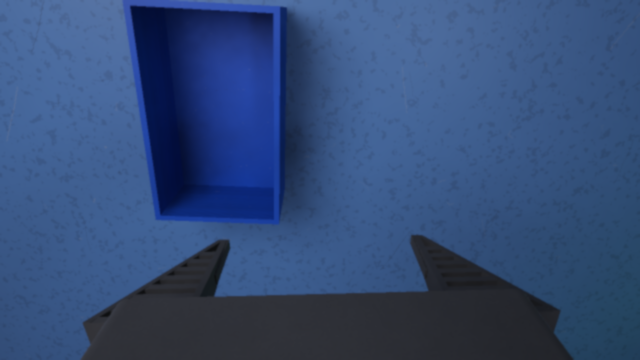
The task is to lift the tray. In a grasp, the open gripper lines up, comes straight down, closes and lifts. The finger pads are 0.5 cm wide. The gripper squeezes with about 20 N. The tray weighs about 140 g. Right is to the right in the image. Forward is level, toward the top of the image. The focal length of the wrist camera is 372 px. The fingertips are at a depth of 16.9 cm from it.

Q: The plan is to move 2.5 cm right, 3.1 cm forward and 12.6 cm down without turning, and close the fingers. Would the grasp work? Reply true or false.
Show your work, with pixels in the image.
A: Open fingertips: [295, 109] and [407, 106]
Their height above the table: 4.1 cm
Way in: a finger hits the tray at [279, 111].
Answer: false

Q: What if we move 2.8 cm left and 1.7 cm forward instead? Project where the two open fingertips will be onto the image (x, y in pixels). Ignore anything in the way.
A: [160, 212] and [349, 207]

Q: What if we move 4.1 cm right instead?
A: [321, 243] and [501, 238]

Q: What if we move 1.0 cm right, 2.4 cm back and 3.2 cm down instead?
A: [263, 246] and [410, 243]
